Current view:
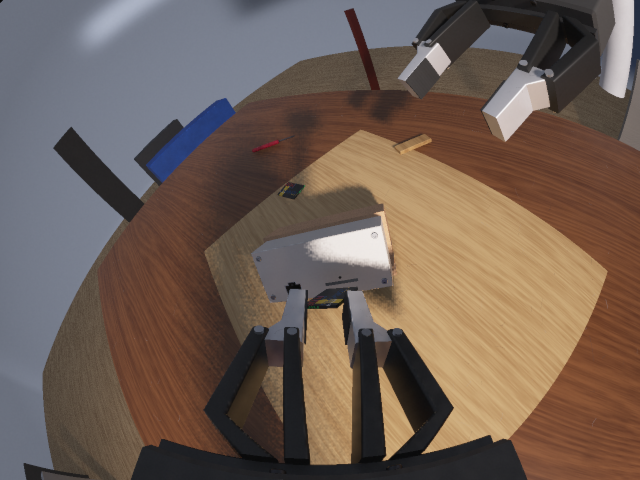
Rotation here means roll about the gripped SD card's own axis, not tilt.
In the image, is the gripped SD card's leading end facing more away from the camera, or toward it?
away
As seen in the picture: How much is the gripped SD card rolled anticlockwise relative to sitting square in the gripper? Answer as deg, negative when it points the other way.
17.5
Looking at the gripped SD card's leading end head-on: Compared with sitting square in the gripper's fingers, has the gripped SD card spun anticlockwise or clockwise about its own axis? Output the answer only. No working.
clockwise
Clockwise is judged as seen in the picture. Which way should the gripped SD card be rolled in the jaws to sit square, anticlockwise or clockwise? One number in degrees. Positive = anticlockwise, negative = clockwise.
-17.5
